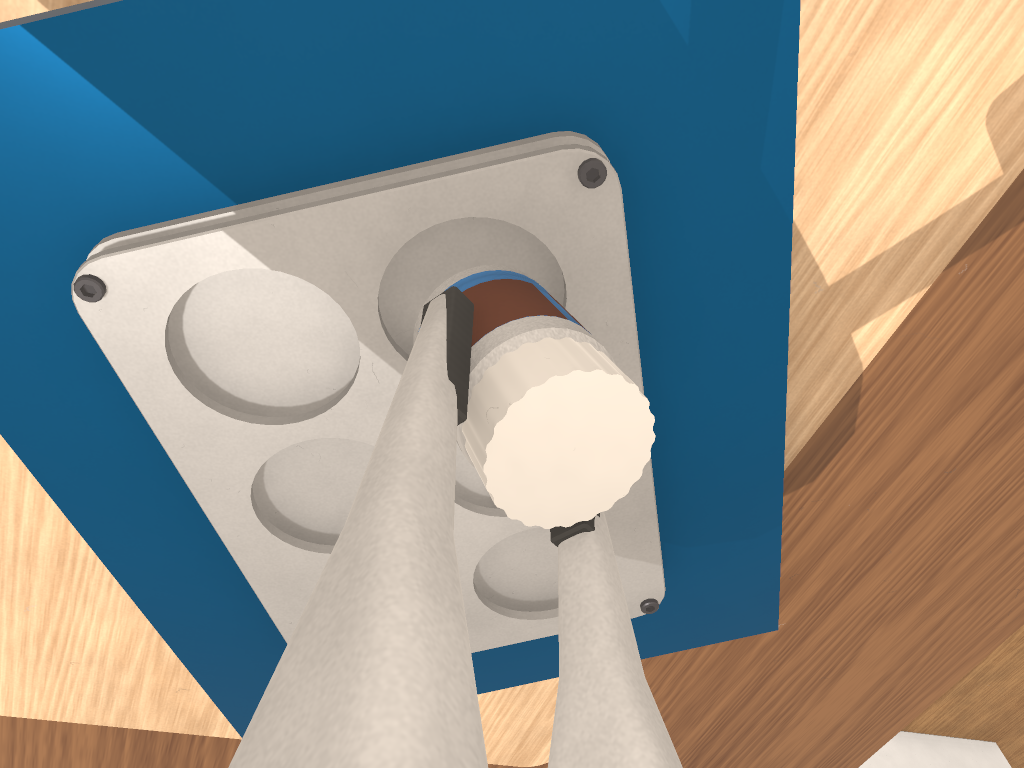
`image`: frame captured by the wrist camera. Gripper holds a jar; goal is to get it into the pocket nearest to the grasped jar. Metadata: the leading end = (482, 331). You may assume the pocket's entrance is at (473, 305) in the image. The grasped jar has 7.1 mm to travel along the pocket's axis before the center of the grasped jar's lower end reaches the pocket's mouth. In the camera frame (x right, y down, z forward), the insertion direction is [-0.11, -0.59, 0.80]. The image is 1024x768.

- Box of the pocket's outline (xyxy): [378, 217, 566, 380]
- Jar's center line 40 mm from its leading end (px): (553, 427)
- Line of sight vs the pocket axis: 31°
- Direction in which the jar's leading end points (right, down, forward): [-0.32, -0.45, 0.84]
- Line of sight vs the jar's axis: 29°
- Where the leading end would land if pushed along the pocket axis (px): (480, 313)

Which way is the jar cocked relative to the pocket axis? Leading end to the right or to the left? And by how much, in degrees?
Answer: Left, 13°

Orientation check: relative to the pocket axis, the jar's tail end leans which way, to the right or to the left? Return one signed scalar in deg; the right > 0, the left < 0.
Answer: 13

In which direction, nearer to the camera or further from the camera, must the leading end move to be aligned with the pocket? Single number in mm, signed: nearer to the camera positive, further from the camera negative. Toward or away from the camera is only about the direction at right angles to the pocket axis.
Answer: 2

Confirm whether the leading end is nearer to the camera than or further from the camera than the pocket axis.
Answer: Further

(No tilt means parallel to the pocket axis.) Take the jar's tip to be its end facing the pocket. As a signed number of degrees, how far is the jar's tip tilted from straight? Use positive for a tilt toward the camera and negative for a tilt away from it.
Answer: -7°

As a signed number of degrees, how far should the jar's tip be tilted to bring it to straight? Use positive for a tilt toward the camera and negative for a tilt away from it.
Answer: +7°
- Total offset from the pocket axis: 3 mm
